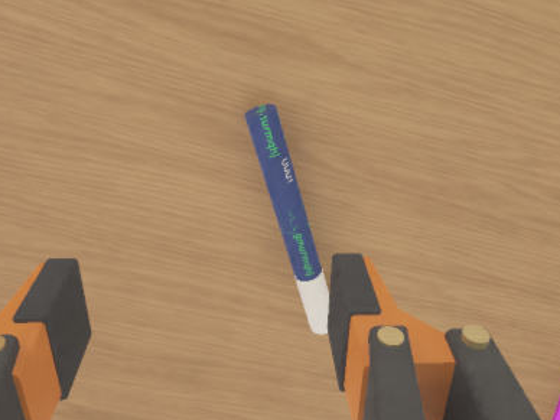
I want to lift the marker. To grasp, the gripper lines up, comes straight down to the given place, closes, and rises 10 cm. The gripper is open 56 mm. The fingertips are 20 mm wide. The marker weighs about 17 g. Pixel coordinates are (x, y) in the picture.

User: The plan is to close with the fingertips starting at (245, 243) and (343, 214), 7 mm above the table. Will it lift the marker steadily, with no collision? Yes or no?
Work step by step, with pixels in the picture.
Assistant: Way in: clear.
The fingers overlap it by 9 mm from their tips.
Width at the pads: 16 mm
Once gripped, the pads press on it head-on.
Weight: about 17 g
Center of mass: (295, 229), 0 mm horizontally from the middle of where it's gripped
The pads can hold that.
Answer: Yes
